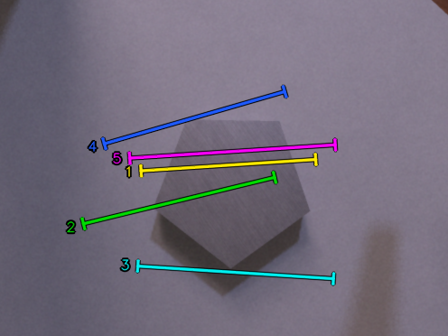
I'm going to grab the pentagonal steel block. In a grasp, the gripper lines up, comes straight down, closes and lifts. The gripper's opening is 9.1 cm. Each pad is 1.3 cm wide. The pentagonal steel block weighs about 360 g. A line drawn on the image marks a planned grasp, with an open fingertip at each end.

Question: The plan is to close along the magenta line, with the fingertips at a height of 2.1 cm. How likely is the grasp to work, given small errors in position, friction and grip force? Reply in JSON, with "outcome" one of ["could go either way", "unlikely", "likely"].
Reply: {"outcome": "unlikely"}
